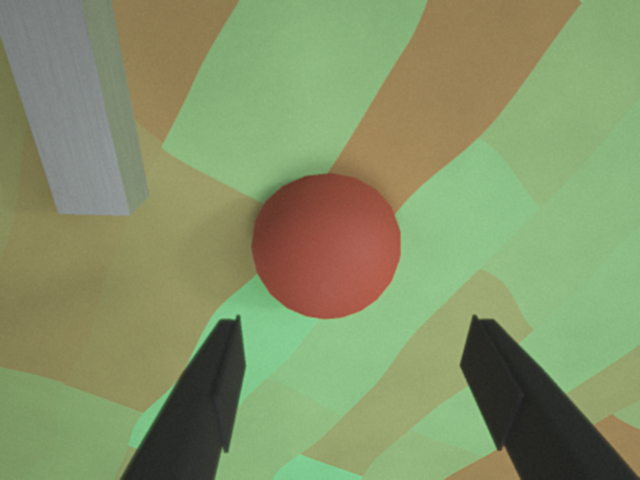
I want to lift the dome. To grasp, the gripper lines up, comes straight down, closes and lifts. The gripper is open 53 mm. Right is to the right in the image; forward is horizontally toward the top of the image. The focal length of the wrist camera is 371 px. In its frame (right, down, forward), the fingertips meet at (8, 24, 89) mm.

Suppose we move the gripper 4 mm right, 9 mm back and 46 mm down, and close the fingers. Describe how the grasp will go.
A finger hits the dome on the way in.

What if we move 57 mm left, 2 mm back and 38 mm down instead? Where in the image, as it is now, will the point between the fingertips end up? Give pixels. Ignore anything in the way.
(169, 265)

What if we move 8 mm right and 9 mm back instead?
(386, 367)

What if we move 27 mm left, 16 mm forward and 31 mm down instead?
(255, 223)

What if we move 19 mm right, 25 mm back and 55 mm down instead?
(386, 288)
